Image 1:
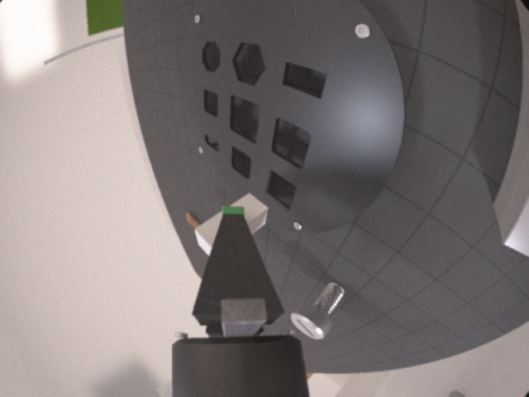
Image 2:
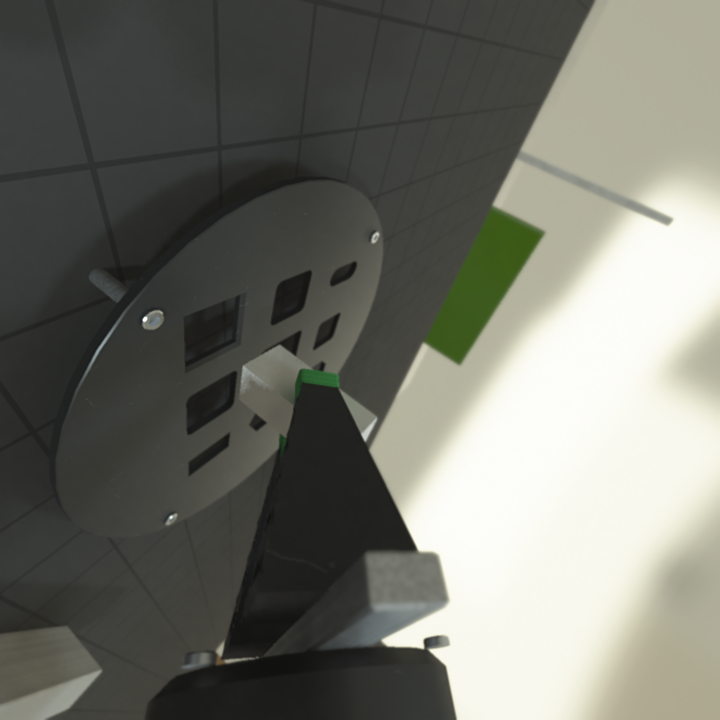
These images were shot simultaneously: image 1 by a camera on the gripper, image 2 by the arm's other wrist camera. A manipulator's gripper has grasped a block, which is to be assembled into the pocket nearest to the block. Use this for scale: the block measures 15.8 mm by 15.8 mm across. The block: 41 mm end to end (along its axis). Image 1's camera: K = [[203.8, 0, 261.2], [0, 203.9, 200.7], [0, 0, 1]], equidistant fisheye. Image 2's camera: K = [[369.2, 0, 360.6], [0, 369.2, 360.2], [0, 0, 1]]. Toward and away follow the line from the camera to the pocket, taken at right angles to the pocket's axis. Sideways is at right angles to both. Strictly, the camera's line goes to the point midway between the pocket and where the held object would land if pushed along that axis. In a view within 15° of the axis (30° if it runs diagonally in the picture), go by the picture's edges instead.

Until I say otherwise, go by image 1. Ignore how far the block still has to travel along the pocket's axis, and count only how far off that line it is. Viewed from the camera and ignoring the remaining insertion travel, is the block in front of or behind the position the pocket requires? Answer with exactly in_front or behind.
in_front
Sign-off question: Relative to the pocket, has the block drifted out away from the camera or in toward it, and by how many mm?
In toward the camera, 1 mm
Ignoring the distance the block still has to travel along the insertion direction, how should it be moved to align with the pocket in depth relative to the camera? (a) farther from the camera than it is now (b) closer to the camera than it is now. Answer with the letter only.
a
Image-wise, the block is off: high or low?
Low
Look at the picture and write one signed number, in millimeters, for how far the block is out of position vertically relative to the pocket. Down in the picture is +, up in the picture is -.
+2 mm
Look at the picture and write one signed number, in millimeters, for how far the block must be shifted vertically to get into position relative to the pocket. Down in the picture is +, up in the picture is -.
-2 mm
